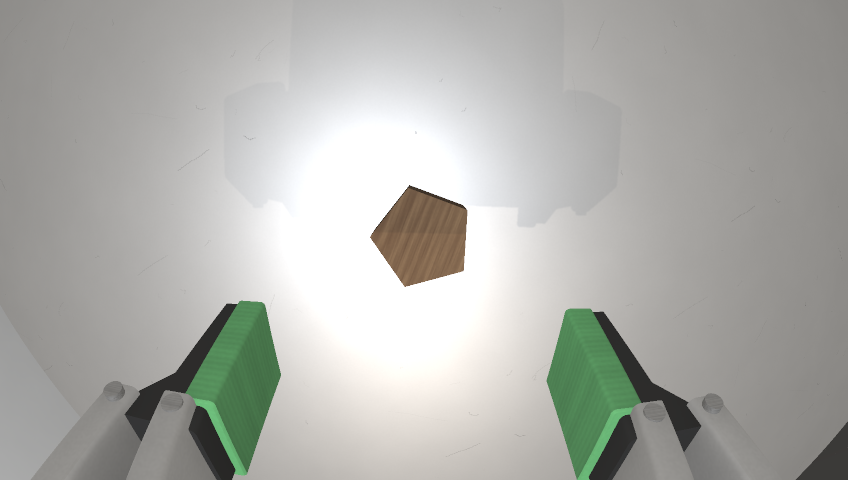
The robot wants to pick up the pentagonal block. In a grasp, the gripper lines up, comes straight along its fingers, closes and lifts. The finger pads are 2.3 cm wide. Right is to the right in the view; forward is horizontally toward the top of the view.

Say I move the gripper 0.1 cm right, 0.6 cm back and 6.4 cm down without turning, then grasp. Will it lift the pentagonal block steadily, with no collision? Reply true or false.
false
